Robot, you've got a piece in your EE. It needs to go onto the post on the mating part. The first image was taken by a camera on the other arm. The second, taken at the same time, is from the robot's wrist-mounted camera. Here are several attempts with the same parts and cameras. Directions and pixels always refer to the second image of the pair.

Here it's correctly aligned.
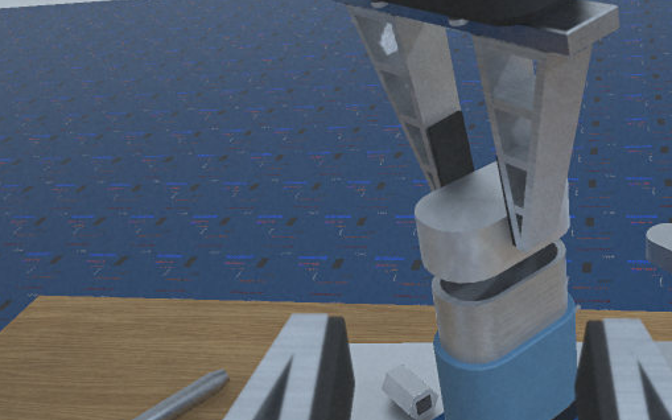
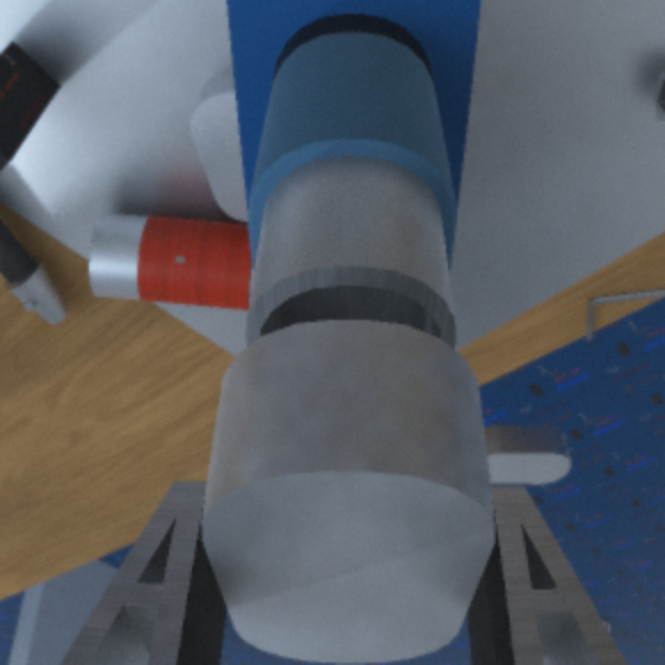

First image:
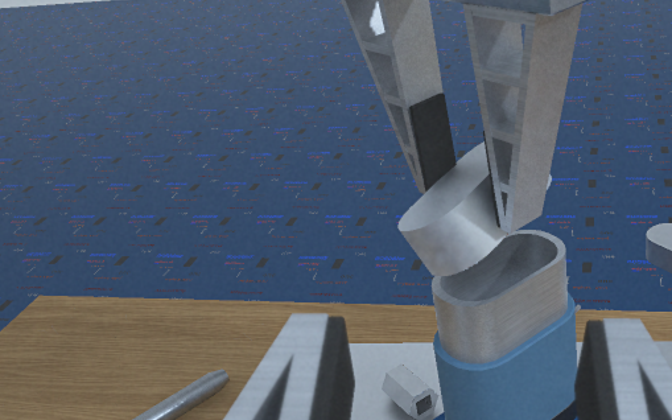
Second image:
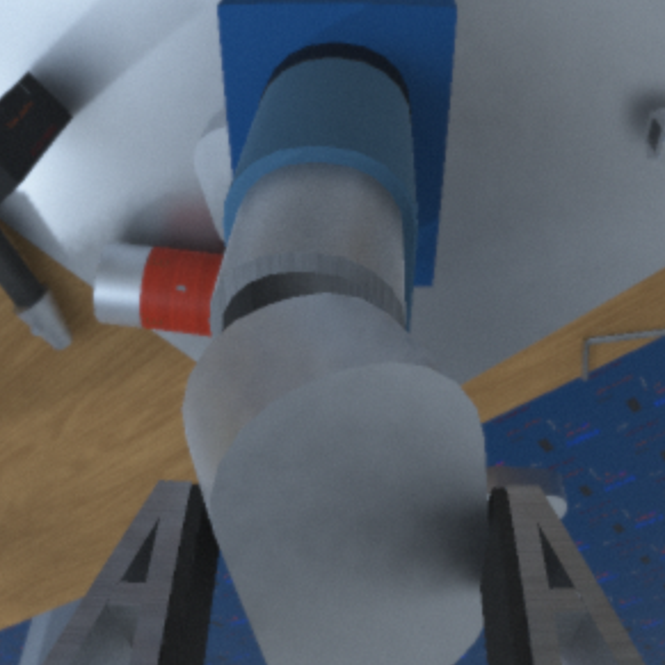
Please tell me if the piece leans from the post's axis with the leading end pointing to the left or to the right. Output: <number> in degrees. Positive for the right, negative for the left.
-20
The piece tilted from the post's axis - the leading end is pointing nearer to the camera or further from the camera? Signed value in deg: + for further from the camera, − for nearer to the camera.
+19
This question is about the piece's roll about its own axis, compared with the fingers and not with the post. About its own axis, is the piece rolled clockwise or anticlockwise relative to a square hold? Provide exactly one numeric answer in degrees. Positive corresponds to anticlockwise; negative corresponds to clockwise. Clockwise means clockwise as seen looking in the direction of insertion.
+10
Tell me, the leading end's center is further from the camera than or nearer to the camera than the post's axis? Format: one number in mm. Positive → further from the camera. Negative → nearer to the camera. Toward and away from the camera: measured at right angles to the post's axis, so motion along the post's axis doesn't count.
+0.4

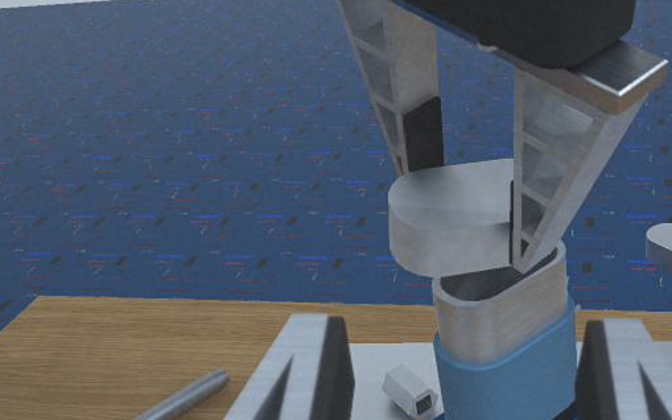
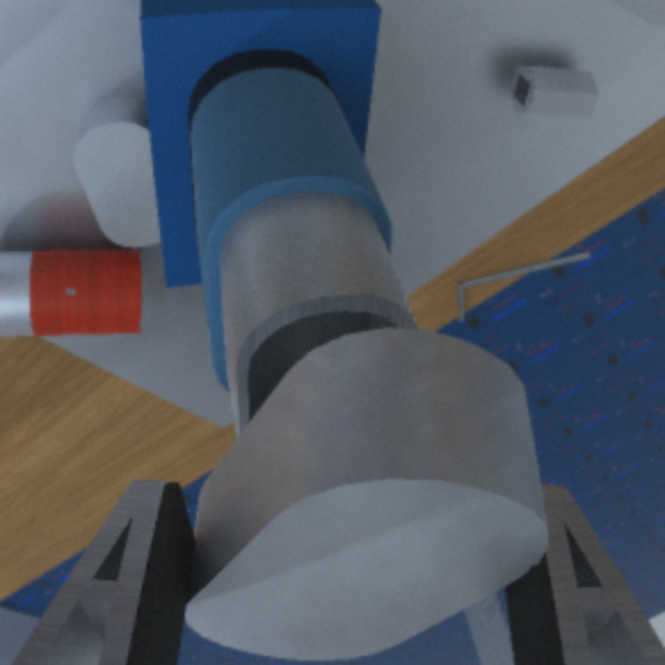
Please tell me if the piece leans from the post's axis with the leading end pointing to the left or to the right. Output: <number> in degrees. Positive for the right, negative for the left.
+13
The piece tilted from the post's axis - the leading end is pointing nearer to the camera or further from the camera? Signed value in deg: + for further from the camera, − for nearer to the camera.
+3
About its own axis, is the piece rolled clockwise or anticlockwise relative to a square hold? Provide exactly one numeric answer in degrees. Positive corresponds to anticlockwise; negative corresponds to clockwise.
-29
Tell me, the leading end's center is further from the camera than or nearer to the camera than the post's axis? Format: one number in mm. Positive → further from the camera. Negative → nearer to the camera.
-10.0

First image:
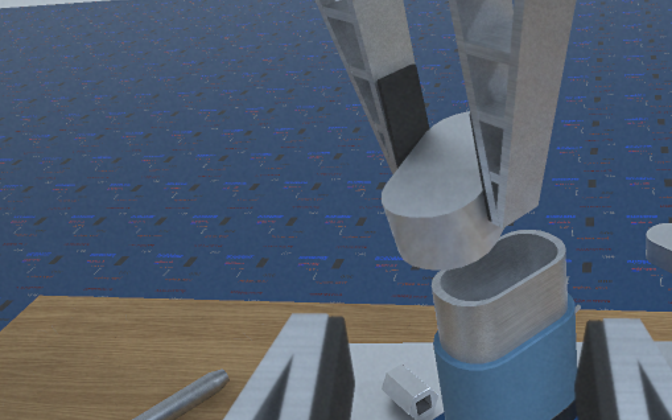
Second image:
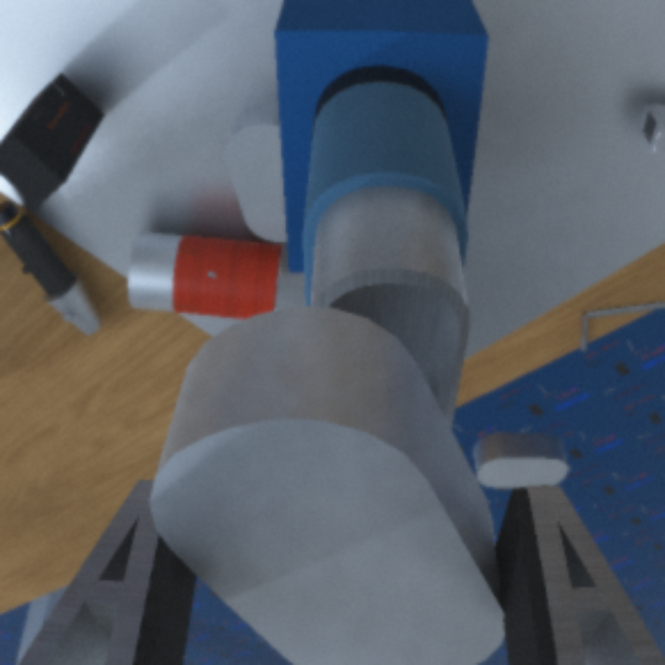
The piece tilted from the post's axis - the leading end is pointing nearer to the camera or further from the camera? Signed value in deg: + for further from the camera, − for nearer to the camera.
+9
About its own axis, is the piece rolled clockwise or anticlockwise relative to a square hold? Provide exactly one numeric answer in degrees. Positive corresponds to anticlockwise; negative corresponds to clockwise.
+26
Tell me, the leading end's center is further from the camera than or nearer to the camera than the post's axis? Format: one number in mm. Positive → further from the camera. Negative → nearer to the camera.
-16.2

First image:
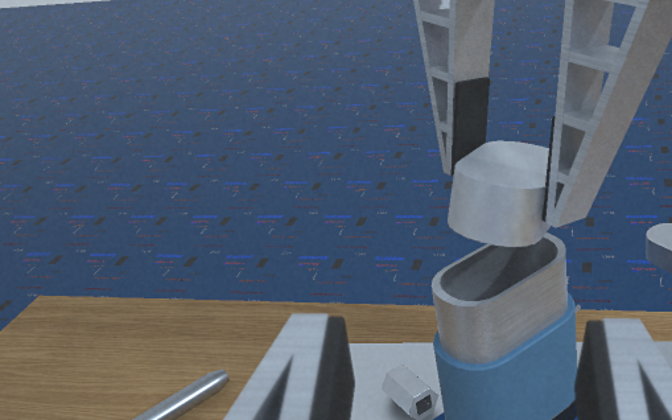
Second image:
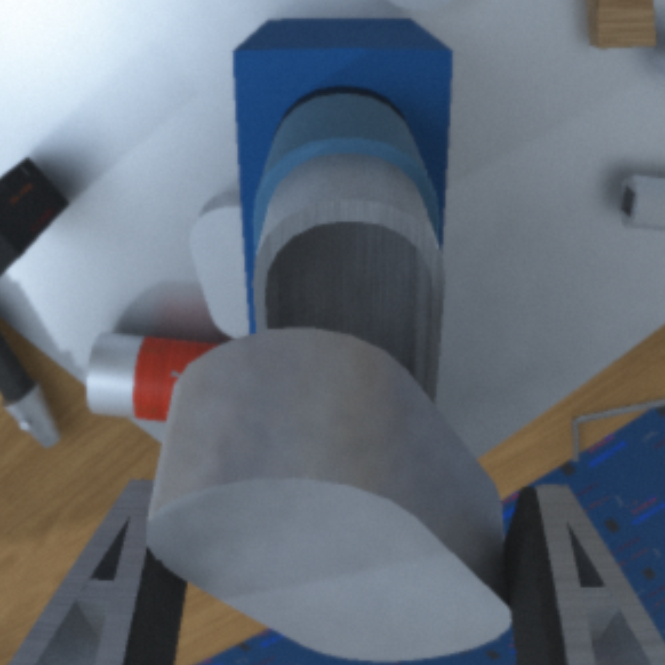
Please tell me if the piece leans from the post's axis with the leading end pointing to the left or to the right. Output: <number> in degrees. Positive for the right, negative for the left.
+2
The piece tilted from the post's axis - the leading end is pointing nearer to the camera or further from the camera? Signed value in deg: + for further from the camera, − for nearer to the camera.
-17
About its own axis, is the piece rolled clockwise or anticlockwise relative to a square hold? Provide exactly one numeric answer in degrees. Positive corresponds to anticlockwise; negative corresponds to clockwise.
+31
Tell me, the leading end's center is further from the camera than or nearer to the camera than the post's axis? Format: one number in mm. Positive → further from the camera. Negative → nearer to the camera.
+4.7

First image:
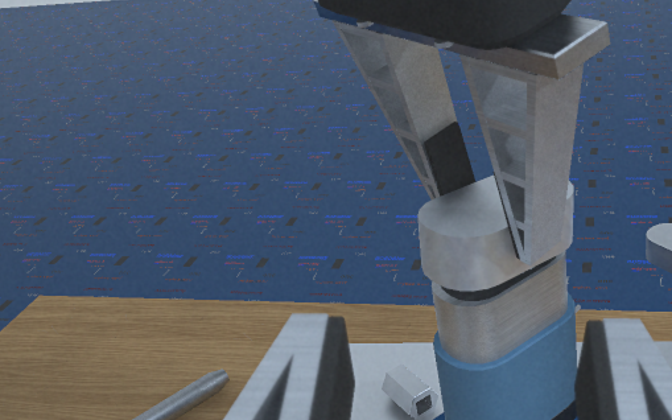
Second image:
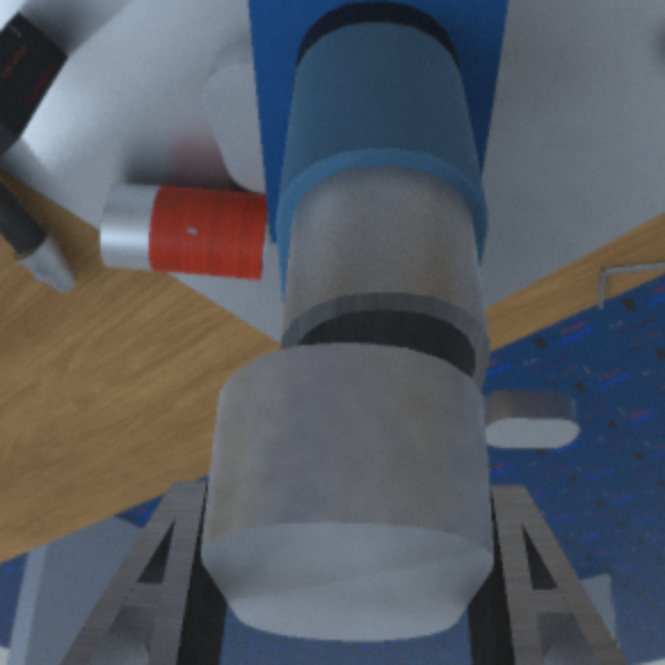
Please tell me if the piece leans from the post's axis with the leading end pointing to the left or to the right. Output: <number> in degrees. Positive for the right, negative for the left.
0
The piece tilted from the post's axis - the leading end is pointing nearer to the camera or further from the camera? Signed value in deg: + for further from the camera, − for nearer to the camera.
-4
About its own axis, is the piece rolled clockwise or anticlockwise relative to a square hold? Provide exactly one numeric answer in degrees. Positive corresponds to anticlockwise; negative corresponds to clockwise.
0
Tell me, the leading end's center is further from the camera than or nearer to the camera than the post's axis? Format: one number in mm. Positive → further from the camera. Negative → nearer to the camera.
-3.3
